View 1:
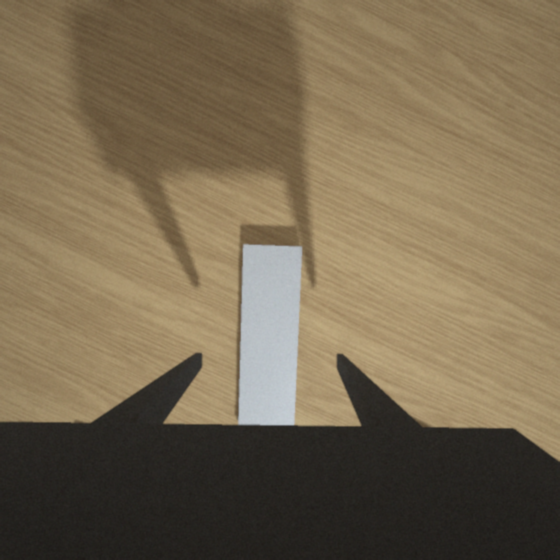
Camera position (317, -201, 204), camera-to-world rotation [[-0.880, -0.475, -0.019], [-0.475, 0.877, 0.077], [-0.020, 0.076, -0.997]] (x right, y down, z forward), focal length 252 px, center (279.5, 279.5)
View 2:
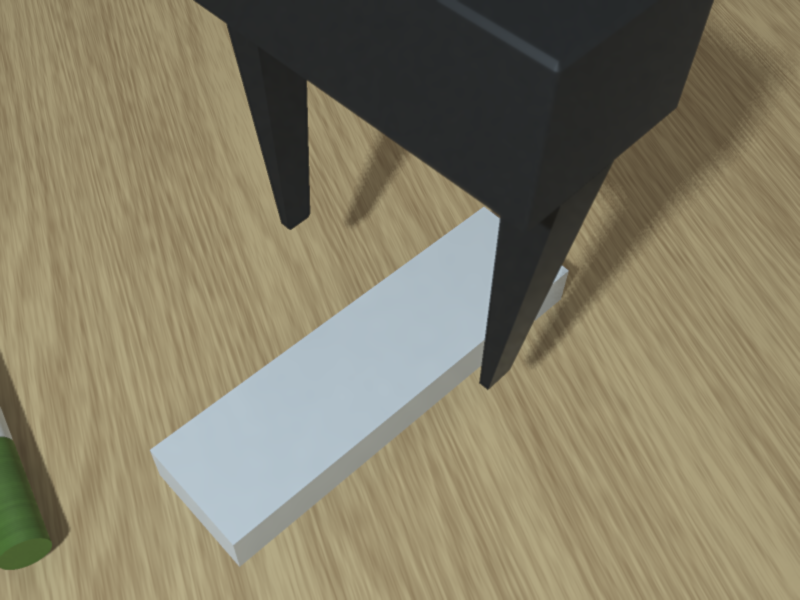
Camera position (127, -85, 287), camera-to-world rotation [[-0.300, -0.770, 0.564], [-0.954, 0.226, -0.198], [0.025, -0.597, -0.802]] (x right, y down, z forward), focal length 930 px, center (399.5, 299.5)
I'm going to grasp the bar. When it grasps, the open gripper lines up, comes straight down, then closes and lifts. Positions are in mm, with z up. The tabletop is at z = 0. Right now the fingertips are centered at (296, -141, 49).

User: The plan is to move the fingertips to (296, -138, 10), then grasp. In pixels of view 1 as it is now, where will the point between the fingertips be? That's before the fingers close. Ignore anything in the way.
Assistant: (270, 344)

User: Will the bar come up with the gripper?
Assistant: Yes.

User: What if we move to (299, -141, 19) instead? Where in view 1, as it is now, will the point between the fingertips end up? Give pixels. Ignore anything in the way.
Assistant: (268, 342)

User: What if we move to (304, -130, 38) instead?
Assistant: (252, 361)
